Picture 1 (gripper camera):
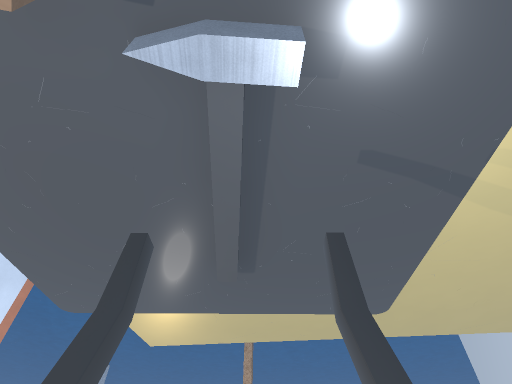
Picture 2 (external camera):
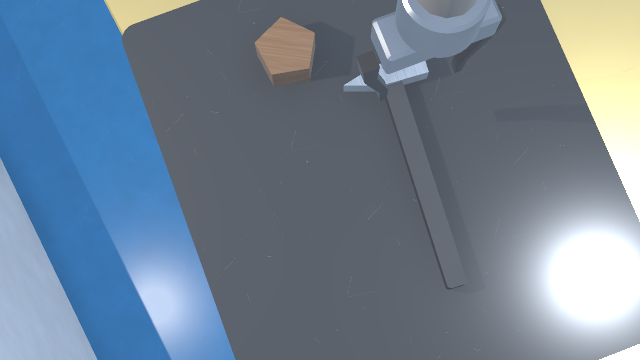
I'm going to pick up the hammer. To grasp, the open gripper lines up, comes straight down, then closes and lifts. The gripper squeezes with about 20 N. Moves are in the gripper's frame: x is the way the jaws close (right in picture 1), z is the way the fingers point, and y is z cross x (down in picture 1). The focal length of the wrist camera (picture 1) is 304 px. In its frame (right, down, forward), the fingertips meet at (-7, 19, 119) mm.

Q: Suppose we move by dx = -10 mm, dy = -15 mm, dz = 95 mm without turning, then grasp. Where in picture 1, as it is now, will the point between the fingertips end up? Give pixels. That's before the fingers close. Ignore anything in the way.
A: (227, 91)

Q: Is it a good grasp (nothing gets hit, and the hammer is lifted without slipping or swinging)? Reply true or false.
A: true

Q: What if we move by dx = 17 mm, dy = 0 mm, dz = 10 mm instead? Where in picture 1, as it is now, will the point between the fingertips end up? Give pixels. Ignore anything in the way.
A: (278, 220)

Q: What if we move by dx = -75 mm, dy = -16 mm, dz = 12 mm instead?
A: (41, 190)

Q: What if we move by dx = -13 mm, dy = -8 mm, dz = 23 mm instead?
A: (208, 183)

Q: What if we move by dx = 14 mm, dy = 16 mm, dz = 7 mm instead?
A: (271, 248)
